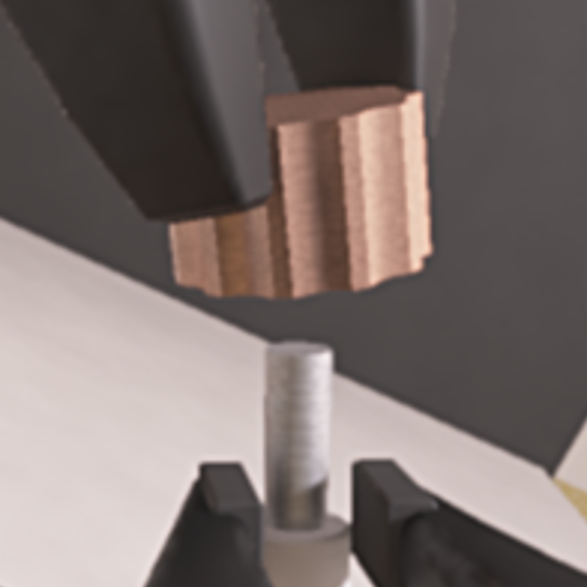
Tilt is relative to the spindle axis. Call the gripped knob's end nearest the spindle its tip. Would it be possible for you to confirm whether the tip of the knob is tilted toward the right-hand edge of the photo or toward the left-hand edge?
It is tilted toward the right-hand edge.

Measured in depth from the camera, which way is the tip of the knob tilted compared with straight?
Away from the camera

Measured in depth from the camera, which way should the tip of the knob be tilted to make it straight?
Toward the camera
